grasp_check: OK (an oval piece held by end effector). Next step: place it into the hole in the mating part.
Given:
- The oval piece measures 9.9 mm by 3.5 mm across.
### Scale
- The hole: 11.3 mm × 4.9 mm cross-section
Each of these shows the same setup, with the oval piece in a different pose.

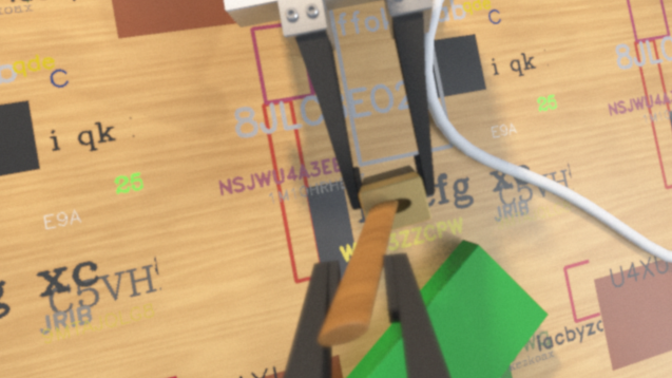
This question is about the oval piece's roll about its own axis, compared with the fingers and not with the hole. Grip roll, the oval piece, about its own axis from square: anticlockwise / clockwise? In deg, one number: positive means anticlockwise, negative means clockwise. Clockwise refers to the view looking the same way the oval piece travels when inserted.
15
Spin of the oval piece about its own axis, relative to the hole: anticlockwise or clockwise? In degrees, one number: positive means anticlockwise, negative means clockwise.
5
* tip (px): (383, 206)
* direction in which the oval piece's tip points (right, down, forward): [0.08, -0.12, 0.99]

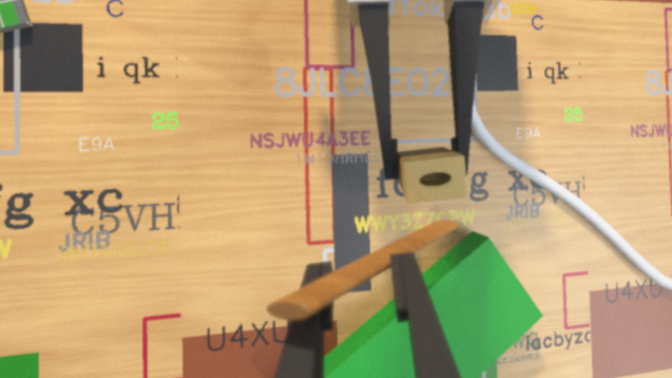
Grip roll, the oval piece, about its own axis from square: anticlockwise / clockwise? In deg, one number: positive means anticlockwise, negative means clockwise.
-1
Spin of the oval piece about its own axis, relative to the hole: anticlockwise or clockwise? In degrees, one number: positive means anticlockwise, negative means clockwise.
0
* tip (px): (444, 225)
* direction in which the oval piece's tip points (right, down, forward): [0.45, -0.02, 0.90]
